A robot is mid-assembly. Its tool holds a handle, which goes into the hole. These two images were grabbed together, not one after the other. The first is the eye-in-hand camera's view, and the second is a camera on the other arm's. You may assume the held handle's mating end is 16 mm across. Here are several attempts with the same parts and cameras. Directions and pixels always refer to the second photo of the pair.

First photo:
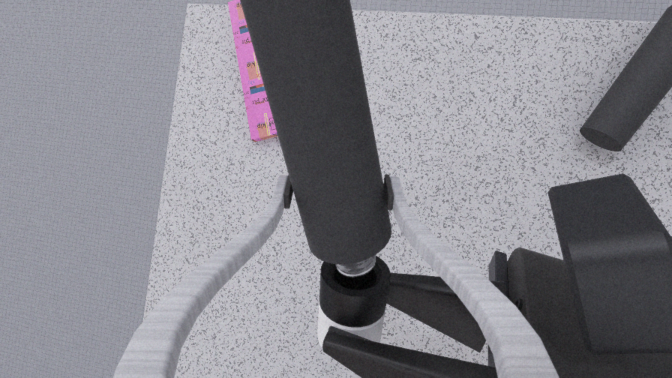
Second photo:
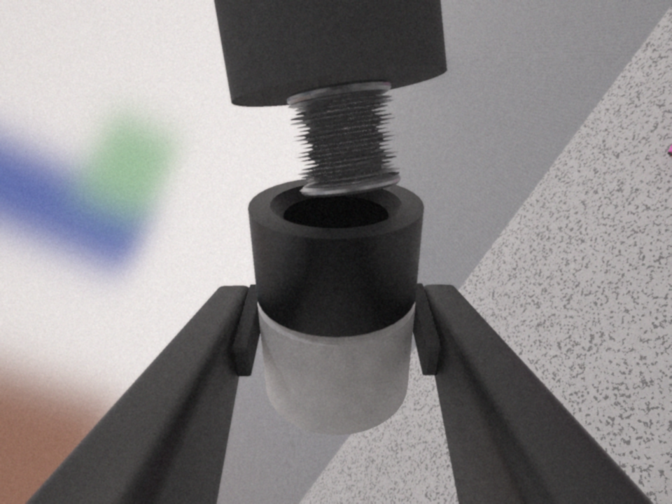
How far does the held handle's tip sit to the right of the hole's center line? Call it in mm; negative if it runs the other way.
2

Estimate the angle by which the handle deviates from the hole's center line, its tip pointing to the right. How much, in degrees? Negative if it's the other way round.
8.0

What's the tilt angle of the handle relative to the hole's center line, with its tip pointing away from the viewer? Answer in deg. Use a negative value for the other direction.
-12.4

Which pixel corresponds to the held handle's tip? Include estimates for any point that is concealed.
(351, 188)

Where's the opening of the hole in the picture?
(335, 202)

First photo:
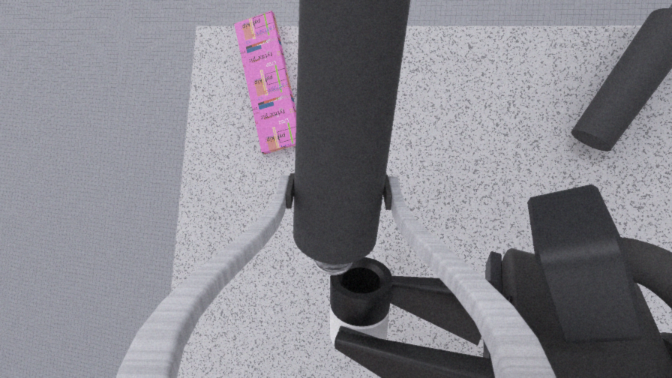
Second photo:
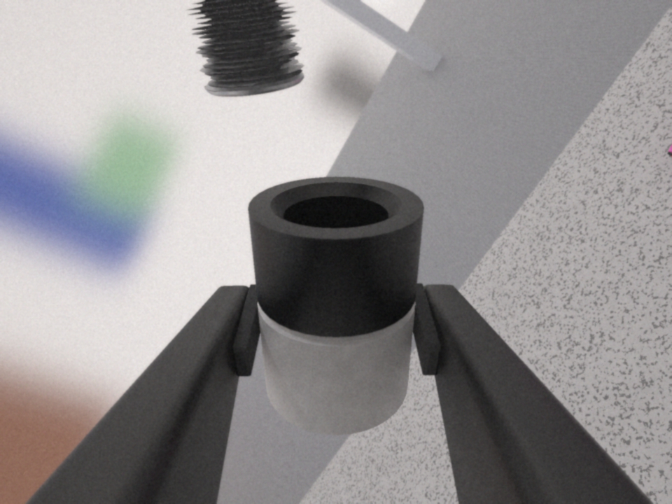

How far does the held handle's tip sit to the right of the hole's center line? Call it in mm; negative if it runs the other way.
-12

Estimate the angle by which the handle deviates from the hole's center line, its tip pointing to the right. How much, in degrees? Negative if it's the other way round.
5.7

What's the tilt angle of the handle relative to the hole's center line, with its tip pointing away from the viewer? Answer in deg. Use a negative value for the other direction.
4.7

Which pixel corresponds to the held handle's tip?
(256, 85)

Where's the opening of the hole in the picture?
(335, 202)

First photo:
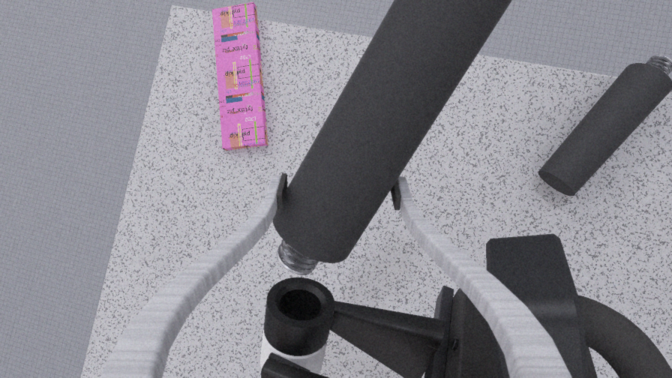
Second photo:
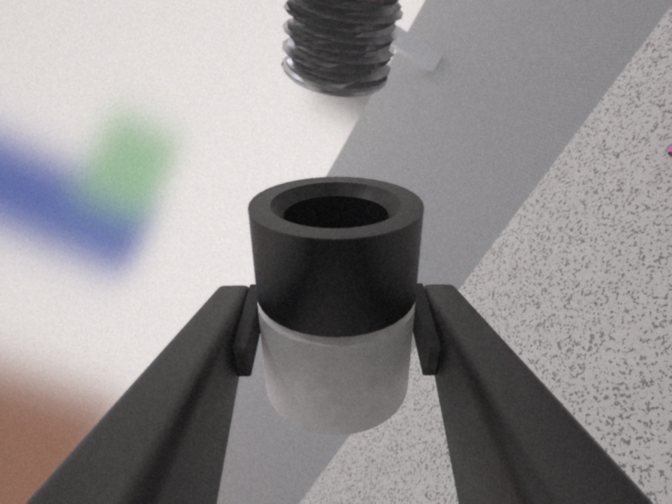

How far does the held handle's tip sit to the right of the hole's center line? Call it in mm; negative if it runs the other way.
0

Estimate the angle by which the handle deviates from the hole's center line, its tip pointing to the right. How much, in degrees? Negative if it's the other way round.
-7.8

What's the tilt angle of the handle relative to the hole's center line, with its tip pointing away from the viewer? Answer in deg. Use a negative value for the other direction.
17.6

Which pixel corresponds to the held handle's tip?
(335, 74)

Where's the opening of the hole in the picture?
(335, 202)
